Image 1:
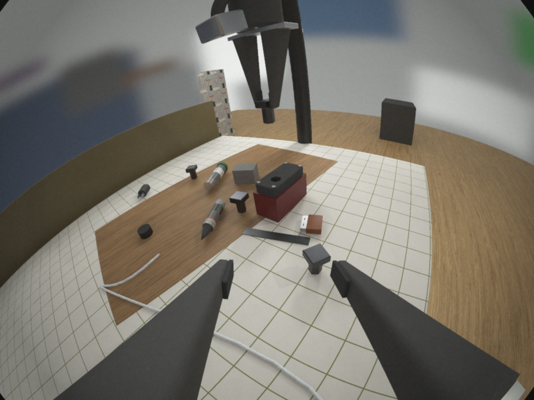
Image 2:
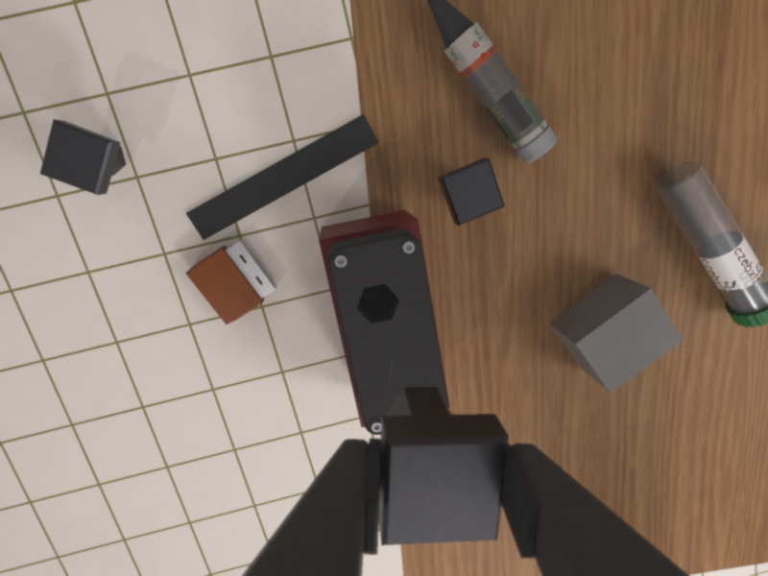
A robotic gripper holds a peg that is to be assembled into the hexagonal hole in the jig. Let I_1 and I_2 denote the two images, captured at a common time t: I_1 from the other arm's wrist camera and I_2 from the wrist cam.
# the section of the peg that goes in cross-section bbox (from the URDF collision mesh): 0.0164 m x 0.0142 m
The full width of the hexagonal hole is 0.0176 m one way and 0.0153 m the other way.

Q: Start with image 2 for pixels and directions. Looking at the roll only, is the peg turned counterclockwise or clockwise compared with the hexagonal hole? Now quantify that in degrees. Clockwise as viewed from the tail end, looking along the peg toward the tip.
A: clockwise, 13°
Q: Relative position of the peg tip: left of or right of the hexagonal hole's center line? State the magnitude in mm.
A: right, 2.2 mm
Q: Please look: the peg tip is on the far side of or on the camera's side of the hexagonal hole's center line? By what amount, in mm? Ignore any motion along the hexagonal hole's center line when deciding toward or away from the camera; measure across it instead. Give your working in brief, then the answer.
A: Image 2: tip at (418, 411), hexagonal hole at (377, 303)
Image 1: tip at (269, 122), hexagonal hole at (275, 179)
Let g be the gap along the axis, d the offset away from image 2's camera, and s the offset to the right in image 2
s ≈ 2.2 mm
In image 2 it looks 28.4 mm out along the axis: 0.29 g + 0.96 d - 0.02 s = 28.4
In image 1 it looks 77.5 mm out along the axis: 0.88 g + 0.4 d + 0.25 s = 77.5
Solving: g = 85.7 mm, d = 3.7 mm
Final answer: far side, 3.7 mm
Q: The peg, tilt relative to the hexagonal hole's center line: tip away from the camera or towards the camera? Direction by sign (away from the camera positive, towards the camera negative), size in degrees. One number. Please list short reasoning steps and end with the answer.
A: If it were straight, the peg would be seen about 30° from end-on
It's seen about 30° from end-on
Its tail end leans 30 - 30 = 0°
Final answer: 0
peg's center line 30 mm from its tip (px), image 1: (266, 101)
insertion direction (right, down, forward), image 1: [0.12, 0.82, 0.56]
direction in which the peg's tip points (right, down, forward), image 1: [0.12, 0.82, 0.56]
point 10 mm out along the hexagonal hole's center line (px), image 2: (380, 311)
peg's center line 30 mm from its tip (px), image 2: (442, 488)
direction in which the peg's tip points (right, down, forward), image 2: [-0.10, -0.25, 0.96]
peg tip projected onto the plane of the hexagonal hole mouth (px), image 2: (385, 310)
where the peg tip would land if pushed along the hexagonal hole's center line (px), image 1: (275, 177)
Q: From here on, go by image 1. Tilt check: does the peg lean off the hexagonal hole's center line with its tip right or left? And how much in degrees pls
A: 0°
